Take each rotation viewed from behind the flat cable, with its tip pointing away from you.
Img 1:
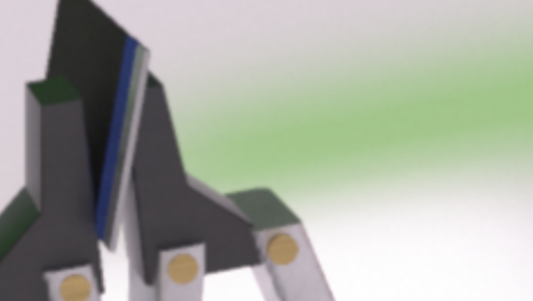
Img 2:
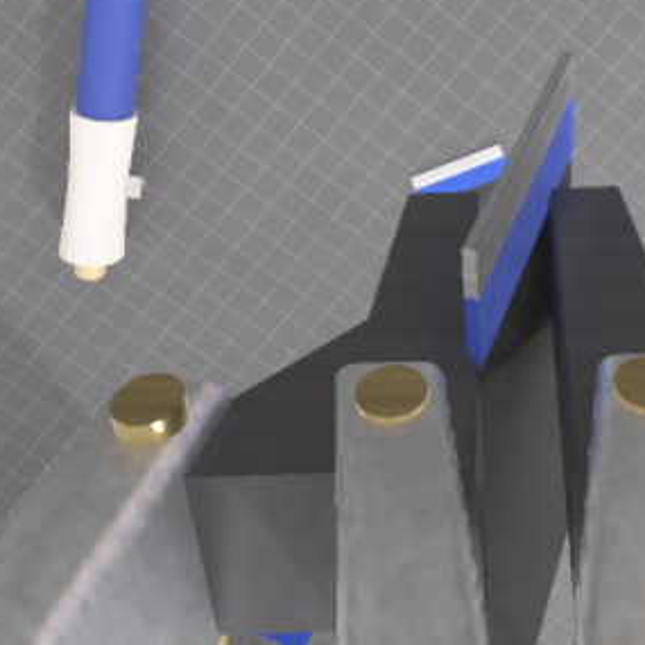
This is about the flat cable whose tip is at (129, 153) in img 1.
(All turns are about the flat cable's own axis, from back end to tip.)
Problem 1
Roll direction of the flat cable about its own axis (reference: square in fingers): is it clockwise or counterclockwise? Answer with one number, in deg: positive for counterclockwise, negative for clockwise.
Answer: 17
